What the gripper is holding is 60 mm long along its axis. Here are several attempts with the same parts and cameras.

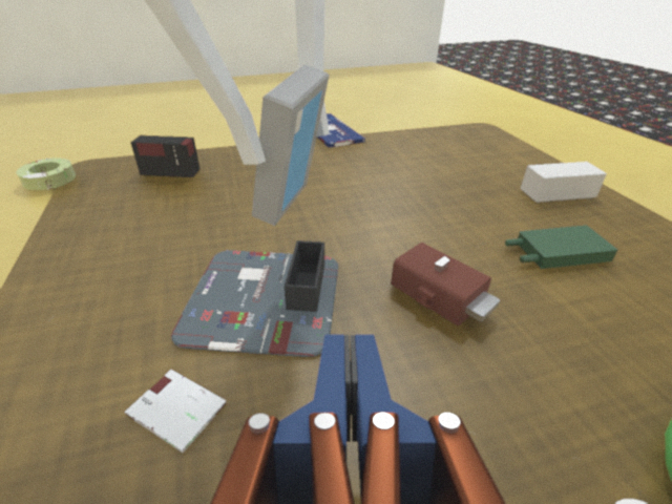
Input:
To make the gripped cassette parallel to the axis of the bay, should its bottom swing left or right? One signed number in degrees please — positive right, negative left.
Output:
10
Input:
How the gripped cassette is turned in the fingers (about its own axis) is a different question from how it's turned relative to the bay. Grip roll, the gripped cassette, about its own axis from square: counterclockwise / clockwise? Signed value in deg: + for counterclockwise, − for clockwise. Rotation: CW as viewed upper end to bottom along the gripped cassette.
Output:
18
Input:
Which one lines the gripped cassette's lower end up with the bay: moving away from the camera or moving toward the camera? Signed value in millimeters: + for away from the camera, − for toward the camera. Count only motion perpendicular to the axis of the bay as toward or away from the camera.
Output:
-2.1
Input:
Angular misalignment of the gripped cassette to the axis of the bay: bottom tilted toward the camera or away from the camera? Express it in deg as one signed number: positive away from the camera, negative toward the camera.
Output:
12
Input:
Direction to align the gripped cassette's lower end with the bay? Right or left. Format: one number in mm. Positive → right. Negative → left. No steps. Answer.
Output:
11.1
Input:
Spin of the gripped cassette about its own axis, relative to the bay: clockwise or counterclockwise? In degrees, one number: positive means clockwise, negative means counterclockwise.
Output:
15
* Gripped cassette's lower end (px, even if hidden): [280, 200]
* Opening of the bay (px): [306, 262]
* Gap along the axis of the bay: 37.0 mm

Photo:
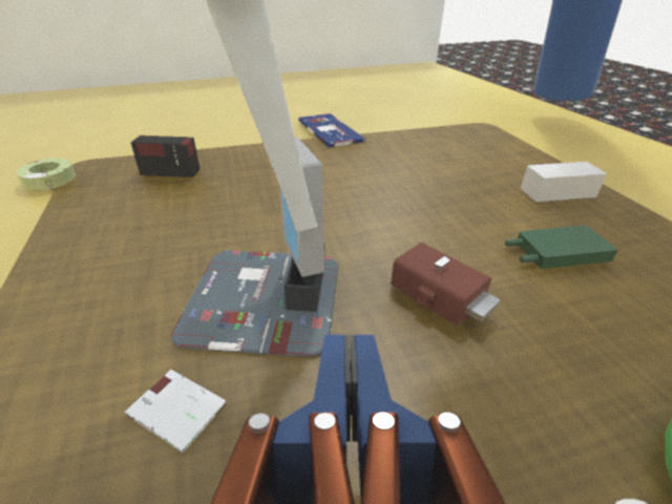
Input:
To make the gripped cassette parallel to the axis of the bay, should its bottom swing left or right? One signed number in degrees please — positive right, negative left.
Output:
-1
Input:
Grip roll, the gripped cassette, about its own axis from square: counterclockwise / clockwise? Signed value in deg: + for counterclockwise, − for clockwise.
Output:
10
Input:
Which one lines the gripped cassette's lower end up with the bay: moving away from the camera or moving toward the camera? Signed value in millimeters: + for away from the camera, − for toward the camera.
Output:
-2.5
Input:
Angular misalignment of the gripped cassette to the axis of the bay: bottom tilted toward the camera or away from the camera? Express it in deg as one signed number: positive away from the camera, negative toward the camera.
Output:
-1
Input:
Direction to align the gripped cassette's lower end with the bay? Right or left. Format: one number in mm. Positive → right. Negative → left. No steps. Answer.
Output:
1.3
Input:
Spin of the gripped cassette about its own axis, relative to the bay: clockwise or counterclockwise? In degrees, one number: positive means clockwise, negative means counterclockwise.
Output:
-25
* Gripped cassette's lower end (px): [303, 256]
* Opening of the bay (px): [306, 262]
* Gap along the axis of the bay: 2.2 mm

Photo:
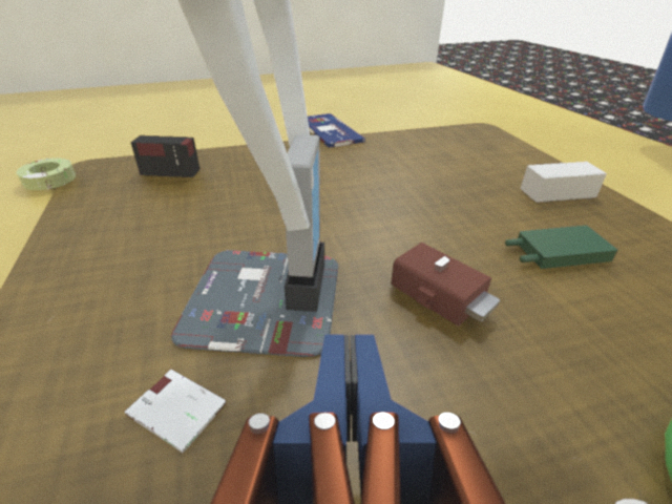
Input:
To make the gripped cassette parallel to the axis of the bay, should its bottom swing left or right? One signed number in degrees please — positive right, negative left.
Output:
0
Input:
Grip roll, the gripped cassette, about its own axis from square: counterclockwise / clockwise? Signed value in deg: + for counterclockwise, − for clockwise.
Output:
0
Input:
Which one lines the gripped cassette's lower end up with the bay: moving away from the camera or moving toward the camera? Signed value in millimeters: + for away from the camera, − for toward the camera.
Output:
0.0
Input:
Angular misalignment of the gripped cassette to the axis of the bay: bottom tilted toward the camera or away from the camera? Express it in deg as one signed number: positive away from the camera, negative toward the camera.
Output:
0
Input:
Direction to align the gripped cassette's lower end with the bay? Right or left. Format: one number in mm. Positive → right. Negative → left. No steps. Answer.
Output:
0.0
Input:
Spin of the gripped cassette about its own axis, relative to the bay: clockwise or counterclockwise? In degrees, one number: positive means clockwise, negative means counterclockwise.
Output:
0
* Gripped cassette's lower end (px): [305, 255]
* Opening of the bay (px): [306, 262]
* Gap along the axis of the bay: 4.4 mm
